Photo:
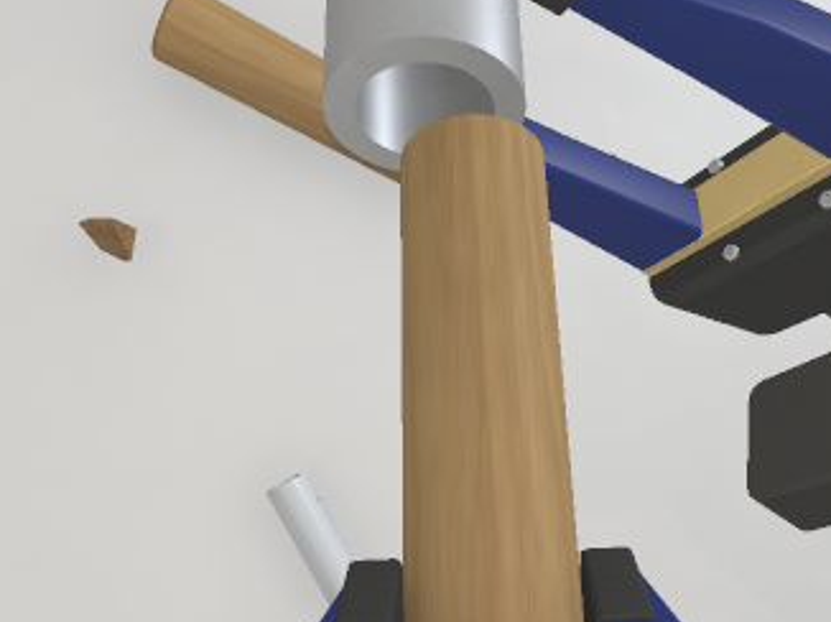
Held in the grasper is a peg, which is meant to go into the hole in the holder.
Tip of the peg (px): (472, 156)
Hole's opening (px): (425, 113)
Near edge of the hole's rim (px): (421, 62)
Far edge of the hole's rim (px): (428, 156)
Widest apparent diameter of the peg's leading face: 127 px
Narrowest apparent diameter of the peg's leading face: 79 px
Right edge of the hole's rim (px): (494, 112)
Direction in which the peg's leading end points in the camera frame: [-0.05, -0.93, 0.36]
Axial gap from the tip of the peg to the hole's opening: 12.4 mm
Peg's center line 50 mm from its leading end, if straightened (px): (483, 395)
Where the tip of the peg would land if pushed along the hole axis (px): (469, 105)
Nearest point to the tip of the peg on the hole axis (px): (426, 163)
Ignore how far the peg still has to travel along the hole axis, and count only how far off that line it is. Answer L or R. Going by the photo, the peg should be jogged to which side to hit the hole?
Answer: L
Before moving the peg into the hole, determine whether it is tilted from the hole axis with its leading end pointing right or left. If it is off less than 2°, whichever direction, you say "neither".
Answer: neither
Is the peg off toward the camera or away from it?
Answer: toward
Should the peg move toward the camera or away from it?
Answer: away
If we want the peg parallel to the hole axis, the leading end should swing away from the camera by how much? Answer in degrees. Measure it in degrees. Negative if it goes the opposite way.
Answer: 0
